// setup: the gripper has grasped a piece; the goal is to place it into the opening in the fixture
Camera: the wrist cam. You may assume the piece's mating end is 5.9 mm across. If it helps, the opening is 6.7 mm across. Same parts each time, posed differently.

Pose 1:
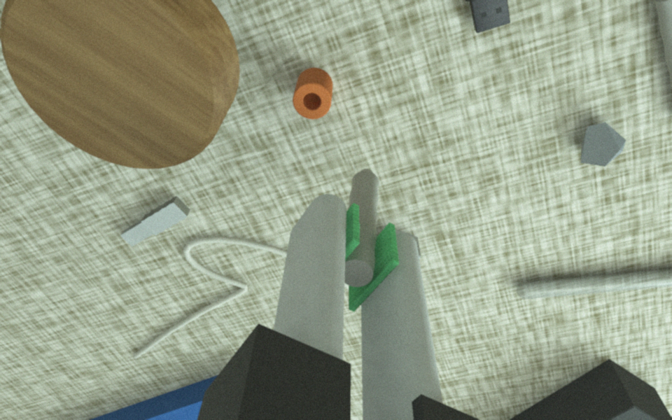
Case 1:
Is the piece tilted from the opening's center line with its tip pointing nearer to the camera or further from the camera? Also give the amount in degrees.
3° further

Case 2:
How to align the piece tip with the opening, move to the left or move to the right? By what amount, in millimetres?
22.4 mm left

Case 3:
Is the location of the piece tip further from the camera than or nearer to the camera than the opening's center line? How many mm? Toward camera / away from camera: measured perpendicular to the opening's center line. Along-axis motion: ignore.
26.7 mm further

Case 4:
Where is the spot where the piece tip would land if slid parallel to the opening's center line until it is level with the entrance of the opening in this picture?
[366, 167]

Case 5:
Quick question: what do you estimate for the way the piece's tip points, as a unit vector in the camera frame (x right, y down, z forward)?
[0.10, -0.51, 0.85]

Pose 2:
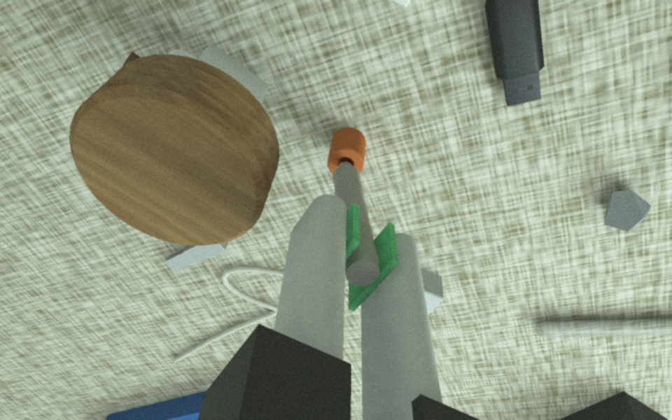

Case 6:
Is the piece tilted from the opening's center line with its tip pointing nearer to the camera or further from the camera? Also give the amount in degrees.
5° further

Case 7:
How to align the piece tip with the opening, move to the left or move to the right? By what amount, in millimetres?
0.1 mm right

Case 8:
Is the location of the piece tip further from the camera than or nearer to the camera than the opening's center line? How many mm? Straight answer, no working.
0.1 mm further

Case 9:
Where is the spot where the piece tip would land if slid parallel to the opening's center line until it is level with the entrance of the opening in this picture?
[345, 164]

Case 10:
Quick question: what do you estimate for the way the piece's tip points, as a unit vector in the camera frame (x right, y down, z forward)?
[-0.07, -0.55, 0.83]

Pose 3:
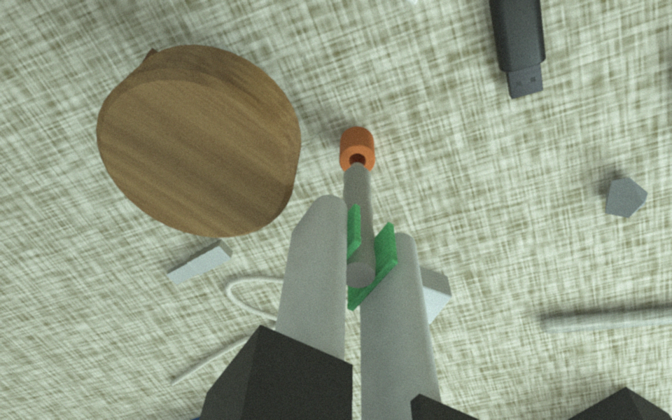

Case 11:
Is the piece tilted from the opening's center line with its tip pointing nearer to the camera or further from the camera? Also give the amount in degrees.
0°

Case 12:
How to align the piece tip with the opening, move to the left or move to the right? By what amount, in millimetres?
0.0 mm

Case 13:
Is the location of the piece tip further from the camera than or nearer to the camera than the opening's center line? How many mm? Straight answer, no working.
0.0 mm

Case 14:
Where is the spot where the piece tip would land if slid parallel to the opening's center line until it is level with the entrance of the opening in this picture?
[357, 161]

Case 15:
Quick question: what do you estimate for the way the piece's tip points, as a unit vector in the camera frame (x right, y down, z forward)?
[0.03, -0.56, 0.83]

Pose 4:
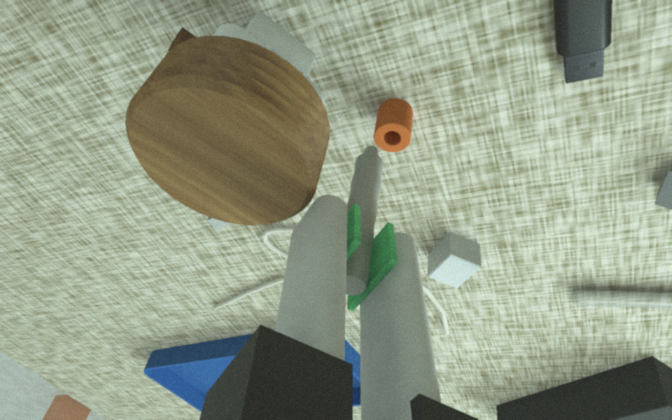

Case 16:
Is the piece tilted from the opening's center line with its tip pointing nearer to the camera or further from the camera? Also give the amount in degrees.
0°

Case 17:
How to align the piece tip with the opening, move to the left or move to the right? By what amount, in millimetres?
7.0 mm right

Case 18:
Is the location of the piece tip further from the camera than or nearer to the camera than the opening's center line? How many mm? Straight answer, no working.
0.7 mm further

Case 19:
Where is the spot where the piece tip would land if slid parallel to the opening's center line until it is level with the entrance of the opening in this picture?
[373, 137]

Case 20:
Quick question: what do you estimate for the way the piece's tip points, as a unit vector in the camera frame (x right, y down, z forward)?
[0.15, -0.71, 0.69]

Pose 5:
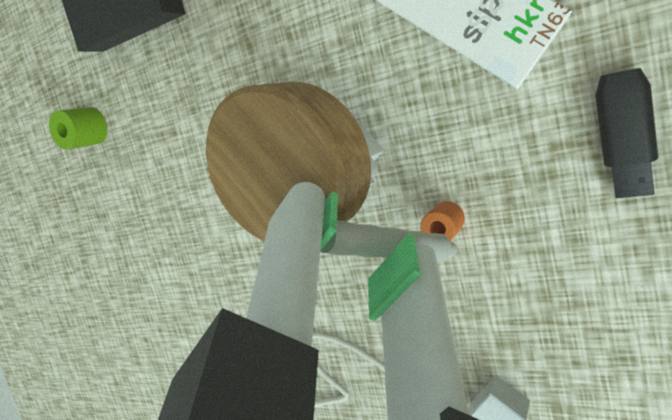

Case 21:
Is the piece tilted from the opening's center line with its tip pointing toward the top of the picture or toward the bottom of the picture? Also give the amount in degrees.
18° down

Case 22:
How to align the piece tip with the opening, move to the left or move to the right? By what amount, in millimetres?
9.0 mm left

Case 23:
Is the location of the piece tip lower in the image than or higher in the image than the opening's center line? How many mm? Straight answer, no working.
3.3 mm lower

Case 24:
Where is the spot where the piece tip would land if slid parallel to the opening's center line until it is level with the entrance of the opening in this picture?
[458, 240]

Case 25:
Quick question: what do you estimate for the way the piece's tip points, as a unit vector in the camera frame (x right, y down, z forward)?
[0.75, 0.12, 0.65]

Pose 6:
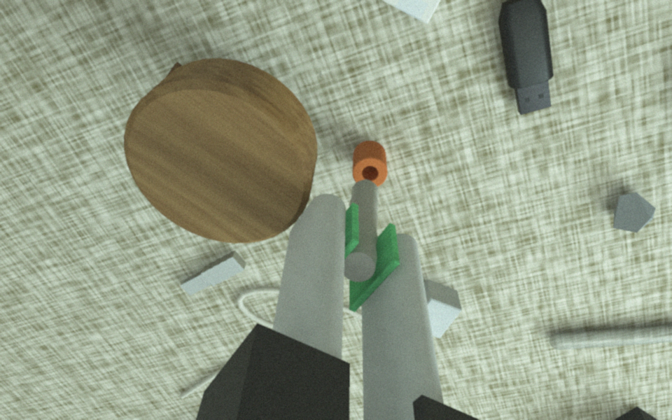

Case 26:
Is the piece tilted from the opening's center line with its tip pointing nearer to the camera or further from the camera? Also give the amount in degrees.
7° further

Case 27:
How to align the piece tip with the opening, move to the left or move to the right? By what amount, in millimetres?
1.7 mm right

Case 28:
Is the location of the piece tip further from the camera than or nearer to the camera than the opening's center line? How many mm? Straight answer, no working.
0.9 mm further

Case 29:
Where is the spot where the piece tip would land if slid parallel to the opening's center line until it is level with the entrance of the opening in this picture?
[365, 175]

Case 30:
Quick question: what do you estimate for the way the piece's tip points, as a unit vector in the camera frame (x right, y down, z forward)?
[0.09, -0.41, 0.91]

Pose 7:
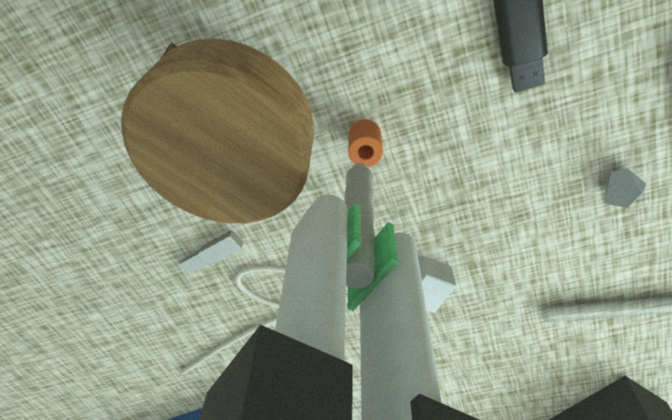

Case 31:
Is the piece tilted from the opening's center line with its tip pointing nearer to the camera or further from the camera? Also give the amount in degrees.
0°

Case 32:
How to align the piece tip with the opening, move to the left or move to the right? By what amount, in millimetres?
2.4 mm right

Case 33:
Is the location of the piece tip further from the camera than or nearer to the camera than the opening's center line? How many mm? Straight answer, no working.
0.7 mm nearer

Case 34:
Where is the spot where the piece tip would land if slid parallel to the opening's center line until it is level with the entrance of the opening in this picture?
[359, 151]

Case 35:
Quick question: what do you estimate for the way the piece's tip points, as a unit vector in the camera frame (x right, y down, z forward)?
[0.05, -0.56, 0.83]
